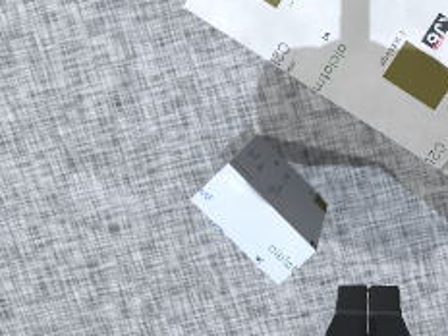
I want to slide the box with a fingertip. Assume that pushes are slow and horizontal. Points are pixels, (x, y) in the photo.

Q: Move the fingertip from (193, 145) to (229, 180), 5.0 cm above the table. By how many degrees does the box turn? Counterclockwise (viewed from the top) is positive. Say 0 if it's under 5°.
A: 0
